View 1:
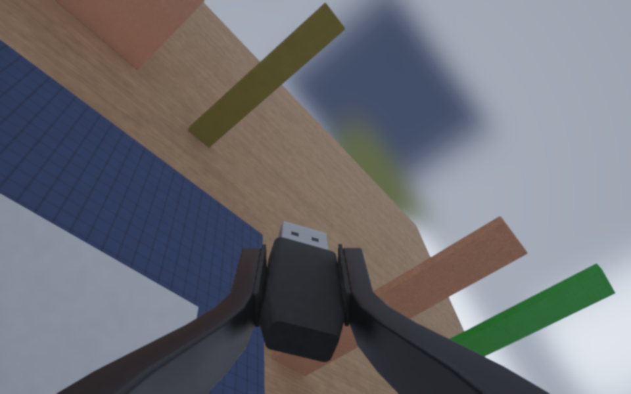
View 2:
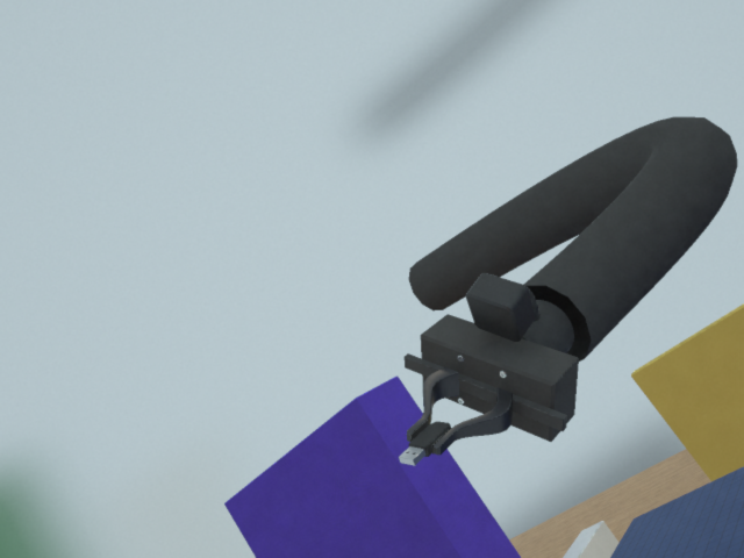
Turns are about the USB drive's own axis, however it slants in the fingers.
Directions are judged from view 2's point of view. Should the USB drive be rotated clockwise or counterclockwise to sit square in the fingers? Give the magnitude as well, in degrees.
Clockwise, 18 degrees

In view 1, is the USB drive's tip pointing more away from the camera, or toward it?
Away
